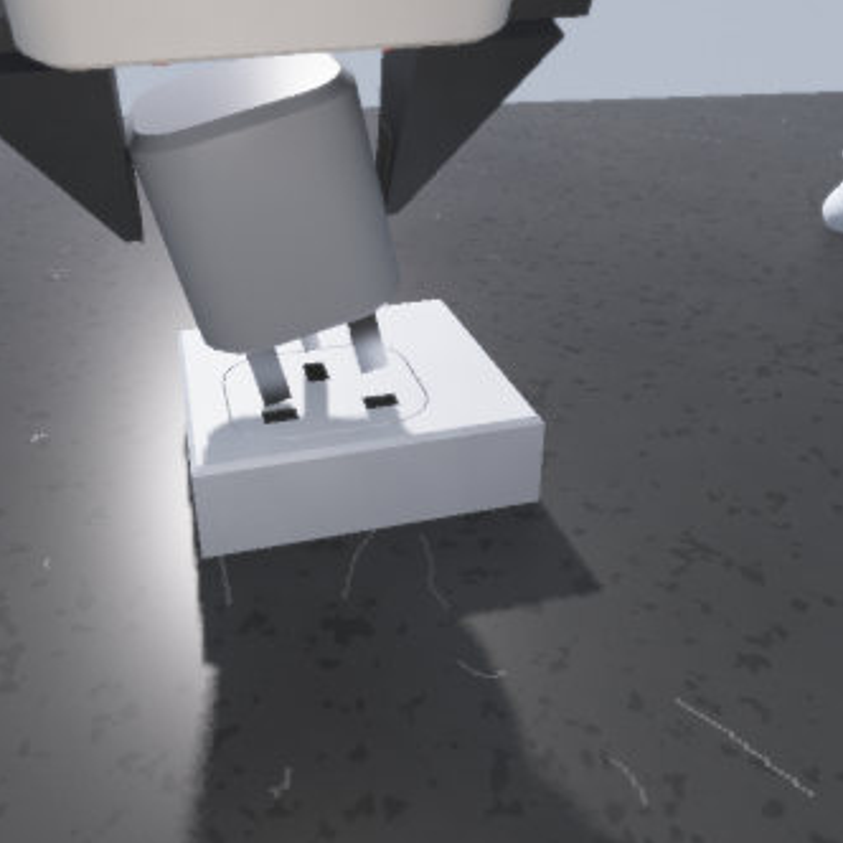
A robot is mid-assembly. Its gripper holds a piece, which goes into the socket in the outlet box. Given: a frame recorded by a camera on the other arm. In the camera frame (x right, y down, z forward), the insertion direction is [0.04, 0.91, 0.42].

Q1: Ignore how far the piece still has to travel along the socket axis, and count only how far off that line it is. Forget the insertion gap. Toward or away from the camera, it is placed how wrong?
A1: Too far away from the camera
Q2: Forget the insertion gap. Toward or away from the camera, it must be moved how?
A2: Toward the camera
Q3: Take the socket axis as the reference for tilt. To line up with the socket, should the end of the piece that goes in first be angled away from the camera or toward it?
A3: toward
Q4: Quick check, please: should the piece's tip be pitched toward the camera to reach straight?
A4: Yes
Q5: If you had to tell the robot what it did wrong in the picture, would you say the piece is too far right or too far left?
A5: I'd say it's too far left.
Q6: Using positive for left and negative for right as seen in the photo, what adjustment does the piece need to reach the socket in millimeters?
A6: -1.0 mm
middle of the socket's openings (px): [322, 387]
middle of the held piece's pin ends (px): [316, 359]
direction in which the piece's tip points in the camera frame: [0.23, 0.81, 0.54]
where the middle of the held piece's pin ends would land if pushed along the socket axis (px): [317, 375]
